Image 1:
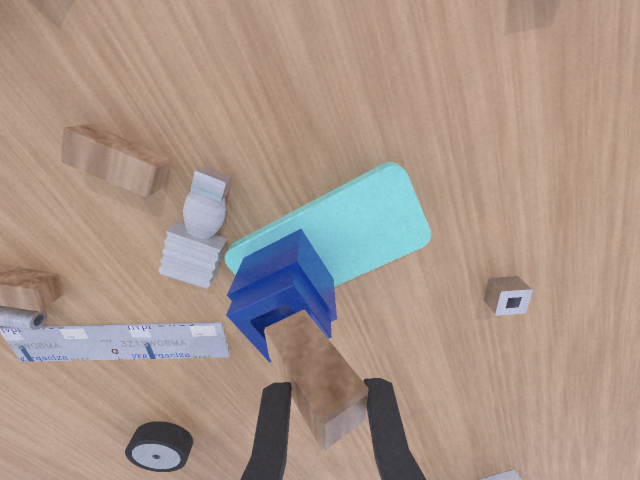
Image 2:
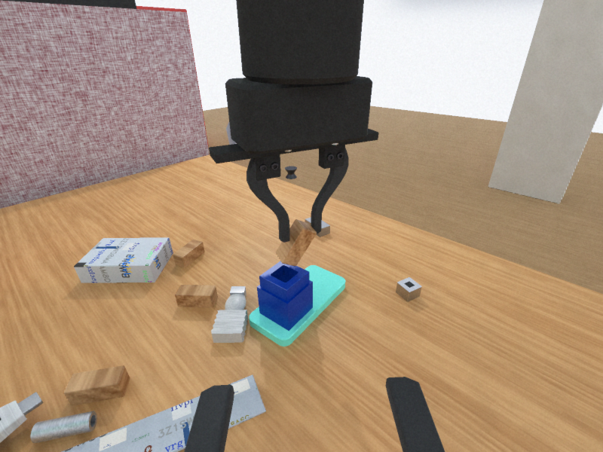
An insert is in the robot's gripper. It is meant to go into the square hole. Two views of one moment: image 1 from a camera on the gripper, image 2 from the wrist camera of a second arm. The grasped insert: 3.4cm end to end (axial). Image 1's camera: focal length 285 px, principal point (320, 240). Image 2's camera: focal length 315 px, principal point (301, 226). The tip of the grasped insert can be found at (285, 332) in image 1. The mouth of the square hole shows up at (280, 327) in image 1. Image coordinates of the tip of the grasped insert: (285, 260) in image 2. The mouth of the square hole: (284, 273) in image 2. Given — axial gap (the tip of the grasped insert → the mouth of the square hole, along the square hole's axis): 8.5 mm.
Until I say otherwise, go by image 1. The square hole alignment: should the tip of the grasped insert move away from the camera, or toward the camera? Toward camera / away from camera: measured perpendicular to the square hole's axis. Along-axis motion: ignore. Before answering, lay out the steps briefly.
Image 1: tip at (285, 332), square hole at (280, 327)
Image 2: tip at (285, 260), square hole at (284, 273)
Let g be the gap along the axis, d the offset away from image 1's camera, and s the offset to the right in image 1
s ≈ 2.3 mm
In image 1 it looks 1.2 mm out along the axis: 0.71 g + 0.71 d - 0.01 s = 1.2
In image 2 it looks 10.9 mm out along the axis: 0.79 g - 0.61 d + 0.1 s = 10.9
Solving: g = 8.4 mm, d = -6.6 mm
Answer: away
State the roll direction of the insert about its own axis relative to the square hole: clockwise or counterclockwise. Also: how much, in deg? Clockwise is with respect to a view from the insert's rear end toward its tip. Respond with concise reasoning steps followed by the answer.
Across its tip, its midline runs from (268, 340) to (302, 323)
Matched to the square hole, that would run from (271, 345) to (300, 318)
So it's rolled about 26° clockwise
Answer: clockwise, 26°
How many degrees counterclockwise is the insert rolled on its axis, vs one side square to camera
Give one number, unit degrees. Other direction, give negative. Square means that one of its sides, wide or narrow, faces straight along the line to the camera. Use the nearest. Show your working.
Across its tip, its midline runs from (268, 340) to (302, 323)
Square to the camera, that would run from (269, 344) to (301, 320)
So it's rolled about 17° clockwise
Answer: -17
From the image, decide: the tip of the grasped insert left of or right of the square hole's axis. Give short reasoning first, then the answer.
Tip at (285, 332), square hole at (280, 327)
Gap along the axis ≈ 8.5 mm
Pushed straight in, it lands at (288, 314)
Its miss has a component of 6.2 px right
Scale that way ≈ 2.68 px/mm
Offset = 6.2 / 2.68 = 2.3 mm
Answer: right
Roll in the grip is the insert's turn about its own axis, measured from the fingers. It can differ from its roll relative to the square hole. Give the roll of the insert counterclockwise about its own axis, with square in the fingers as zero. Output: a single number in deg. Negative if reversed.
-2
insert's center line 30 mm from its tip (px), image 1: (336, 407)
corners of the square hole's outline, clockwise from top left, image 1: (248, 320), (287, 303), (310, 333), (273, 349)
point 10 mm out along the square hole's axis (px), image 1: (276, 348)
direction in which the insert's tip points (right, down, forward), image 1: [-0.54, -0.44, 0.72]
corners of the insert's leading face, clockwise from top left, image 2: (275, 253), (288, 256), (294, 266), (281, 263)
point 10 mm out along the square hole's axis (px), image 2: (284, 263)
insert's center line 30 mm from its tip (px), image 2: (303, 230)
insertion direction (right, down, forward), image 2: [0.01, 0.87, 0.49]
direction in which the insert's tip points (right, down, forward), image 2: [-0.50, 0.82, 0.28]
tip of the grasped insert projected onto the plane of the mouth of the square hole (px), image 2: (285, 268)
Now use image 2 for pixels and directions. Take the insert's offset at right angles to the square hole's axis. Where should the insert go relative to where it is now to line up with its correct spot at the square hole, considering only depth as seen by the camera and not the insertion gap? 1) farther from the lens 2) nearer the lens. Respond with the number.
2
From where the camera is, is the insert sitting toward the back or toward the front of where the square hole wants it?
back
